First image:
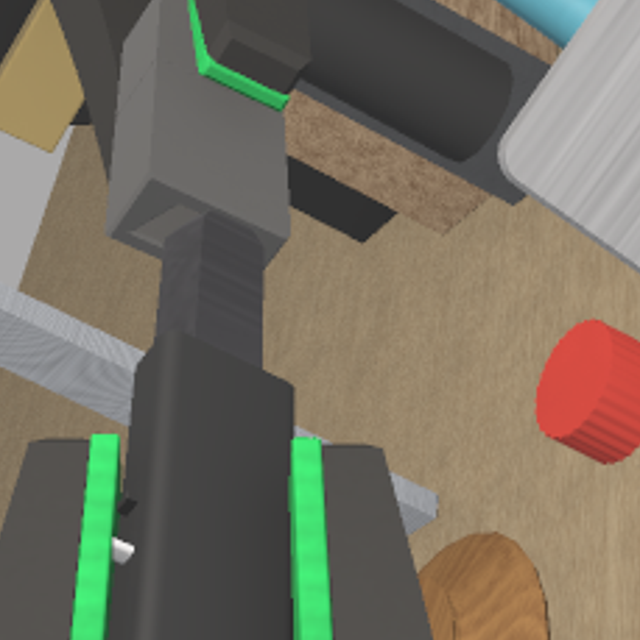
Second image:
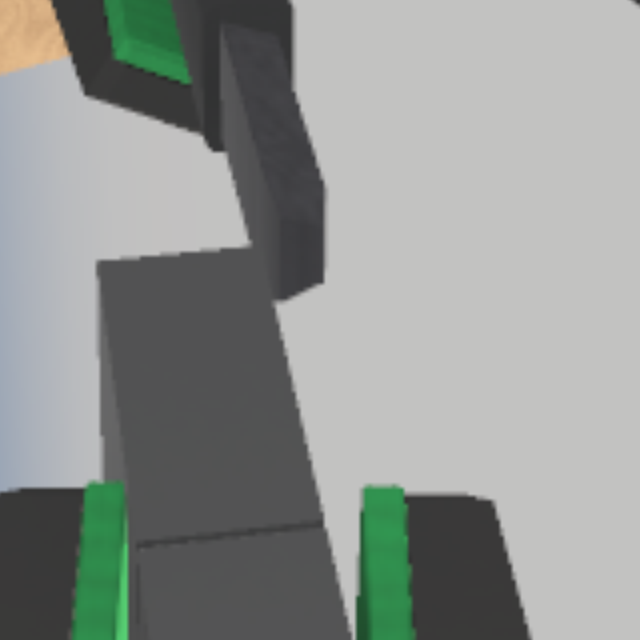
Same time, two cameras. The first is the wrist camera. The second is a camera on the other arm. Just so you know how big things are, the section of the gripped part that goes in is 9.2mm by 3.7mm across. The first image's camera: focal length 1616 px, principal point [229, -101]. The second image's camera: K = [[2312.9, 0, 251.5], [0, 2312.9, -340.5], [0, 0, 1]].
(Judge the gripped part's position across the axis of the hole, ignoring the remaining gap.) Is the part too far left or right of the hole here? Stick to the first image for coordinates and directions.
right
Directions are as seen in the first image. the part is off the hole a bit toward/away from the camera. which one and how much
toward, 8.3 mm
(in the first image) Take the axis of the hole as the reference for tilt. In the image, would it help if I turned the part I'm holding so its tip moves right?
No
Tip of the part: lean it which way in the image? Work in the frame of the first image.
Left
